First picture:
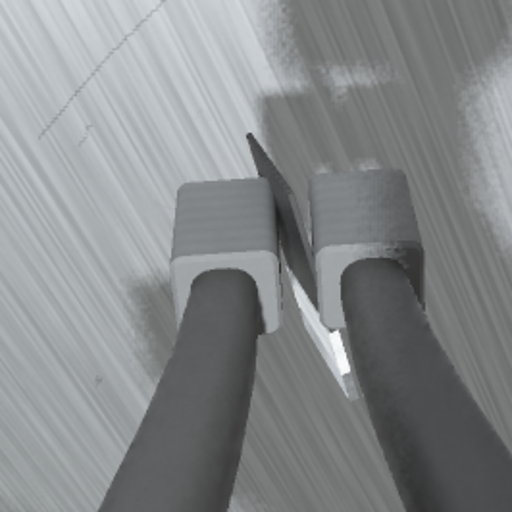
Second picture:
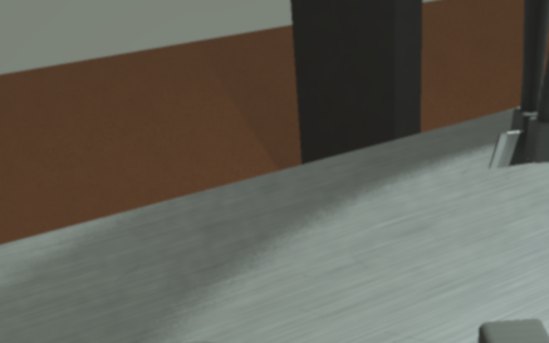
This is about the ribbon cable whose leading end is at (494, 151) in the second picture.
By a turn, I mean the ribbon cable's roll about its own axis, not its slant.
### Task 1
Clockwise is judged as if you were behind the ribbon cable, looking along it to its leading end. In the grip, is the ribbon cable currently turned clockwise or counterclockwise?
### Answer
counterclockwise
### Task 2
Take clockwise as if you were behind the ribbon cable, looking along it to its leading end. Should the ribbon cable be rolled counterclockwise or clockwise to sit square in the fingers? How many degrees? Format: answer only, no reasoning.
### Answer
clockwise, 15.5°
